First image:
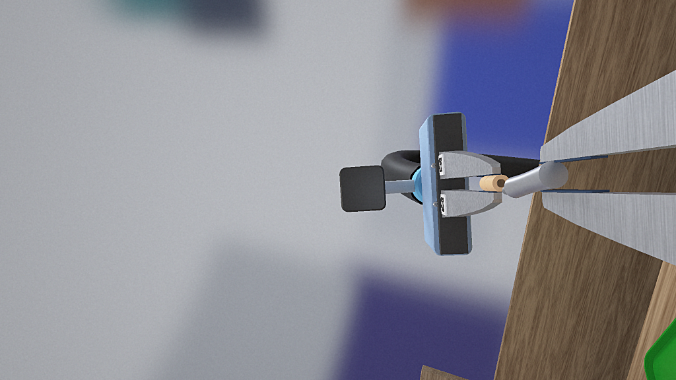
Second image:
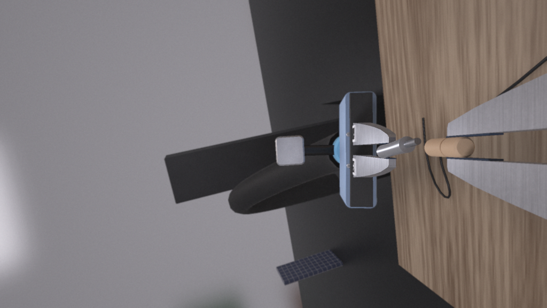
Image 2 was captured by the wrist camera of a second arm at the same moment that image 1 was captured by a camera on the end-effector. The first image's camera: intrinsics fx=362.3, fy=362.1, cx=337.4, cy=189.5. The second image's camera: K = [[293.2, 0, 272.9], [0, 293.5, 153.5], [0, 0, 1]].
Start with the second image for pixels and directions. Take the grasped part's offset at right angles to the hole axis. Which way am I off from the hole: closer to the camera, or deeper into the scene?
Closer to the camera.
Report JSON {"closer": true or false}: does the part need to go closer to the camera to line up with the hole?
{"closer": false}
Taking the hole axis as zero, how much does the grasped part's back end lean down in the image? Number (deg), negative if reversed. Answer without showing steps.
+7
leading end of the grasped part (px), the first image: (506, 190)
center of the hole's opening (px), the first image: (501, 183)
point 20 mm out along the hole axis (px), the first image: (516, 182)
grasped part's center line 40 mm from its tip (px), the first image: (543, 177)
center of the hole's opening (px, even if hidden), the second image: (433, 147)
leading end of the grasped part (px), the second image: (417, 141)
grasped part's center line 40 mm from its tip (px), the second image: (387, 150)
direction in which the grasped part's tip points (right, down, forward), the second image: [0.00, -0.11, -0.99]
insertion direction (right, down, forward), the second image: [-0.01, 0.02, -1.00]
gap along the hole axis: 11.7 mm
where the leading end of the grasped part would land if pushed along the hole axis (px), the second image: (429, 140)
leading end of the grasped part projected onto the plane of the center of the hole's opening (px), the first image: (497, 190)
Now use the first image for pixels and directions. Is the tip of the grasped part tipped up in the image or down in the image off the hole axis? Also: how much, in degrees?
down, 7°
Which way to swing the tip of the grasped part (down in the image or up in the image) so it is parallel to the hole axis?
up
